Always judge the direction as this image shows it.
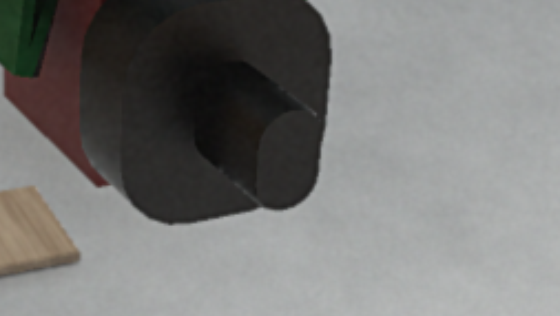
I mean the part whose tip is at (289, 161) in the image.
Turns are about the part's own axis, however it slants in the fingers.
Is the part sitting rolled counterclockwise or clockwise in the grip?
counterclockwise
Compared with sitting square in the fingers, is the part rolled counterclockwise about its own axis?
yes
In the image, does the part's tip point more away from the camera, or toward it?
toward
